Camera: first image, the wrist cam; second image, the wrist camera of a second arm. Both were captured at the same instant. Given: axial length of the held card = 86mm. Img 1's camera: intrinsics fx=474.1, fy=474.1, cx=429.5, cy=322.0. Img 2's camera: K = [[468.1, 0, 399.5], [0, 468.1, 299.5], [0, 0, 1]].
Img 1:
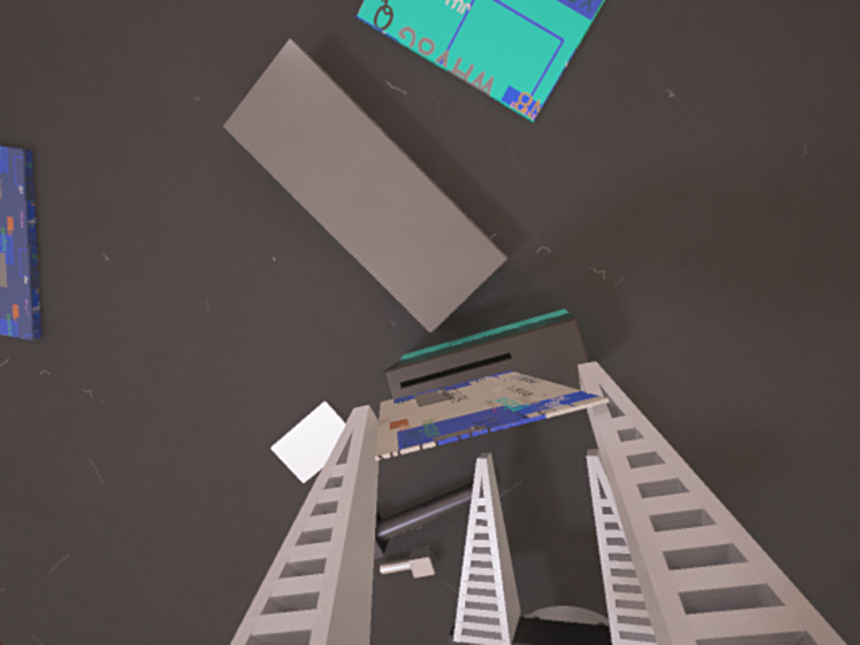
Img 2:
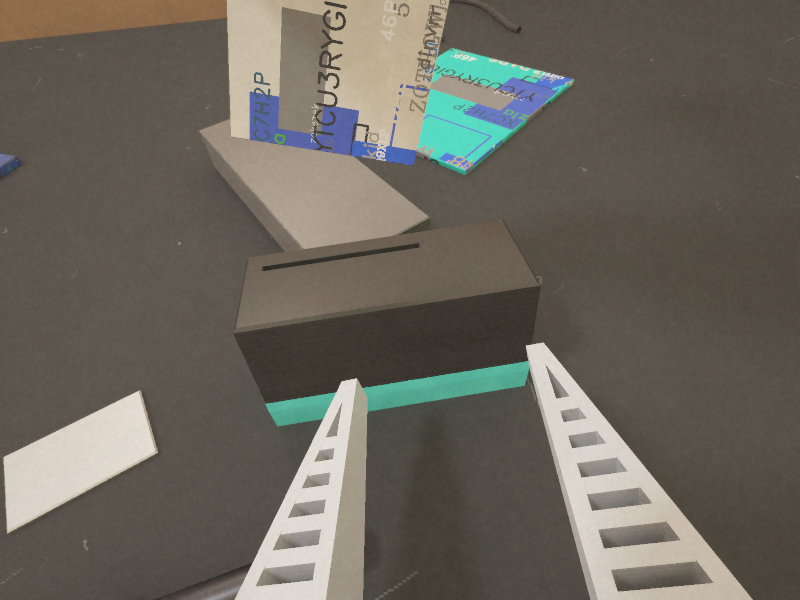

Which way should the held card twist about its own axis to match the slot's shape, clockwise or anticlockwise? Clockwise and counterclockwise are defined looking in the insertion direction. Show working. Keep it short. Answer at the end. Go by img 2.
Across its tip, its midline runs from (236, 137) to (408, 164)
Matched to the slot, that would run from (235, 139) to (408, 162)
So it's rolled about 4° clockwise
=> anticlockwise
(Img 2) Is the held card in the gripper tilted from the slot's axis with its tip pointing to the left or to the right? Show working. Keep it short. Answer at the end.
Tip at (325, 151)
30 mm back along its center line: (335, 40)
If it were straight, that would be at (302, 40)
The difference has a component of 32.5 px to the right
At about 3.87 px/mm, that's 32.5 / 3.87 = 8.4 mm
Its tail end leans asin(8.4 / 30) = 16° that way, so its tip points to the left
=> left
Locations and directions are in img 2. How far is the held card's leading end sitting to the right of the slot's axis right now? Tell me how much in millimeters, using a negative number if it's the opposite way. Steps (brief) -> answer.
Tip at (325, 151), slot at (341, 256)
Gap along the axis ≈ 39.0 mm
Pushed straight in, it lands at (346, 256)
Its miss has a component of 4.9 px to the right
Scale that way ≈ 2.83 px/mm
Offset = 4.9 / 2.83 = 1.7 mm
=> 1.7
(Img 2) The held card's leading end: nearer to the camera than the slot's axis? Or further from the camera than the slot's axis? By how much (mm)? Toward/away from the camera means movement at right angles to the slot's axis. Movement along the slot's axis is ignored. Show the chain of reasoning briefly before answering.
Img 2: tip at (325, 151), slot at (341, 256)
Img 1: tip at (446, 387), slot at (454, 370)
Let g be the gap along the axis, d the offset away from img 2's camera, and s the offset to the right in img 2
s ≈ 1.7 mm
In img 2 it looks 31.6 mm out along the axis: 0.82 g + 0.58 d = 31.6
In img 1 it looks 1.4 mm across the axis (right is positive): -0.83 d + 0.56 s = 1.4
Solving: g = 38.9 mm, d = -0.5 mm
=> nearer, 0.5 mm
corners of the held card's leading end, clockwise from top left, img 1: (384, 401), (507, 371), (508, 373), (384, 403)
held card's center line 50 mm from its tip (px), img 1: (467, 405)
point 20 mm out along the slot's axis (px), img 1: (448, 378)
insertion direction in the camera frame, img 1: [0.17, -0.07, 0.98]
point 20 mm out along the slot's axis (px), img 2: (331, 207)
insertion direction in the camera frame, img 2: [0.09, 0.74, 0.66]
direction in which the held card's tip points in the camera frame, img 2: [-0.19, 0.77, 0.61]
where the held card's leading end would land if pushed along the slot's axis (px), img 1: (458, 370)
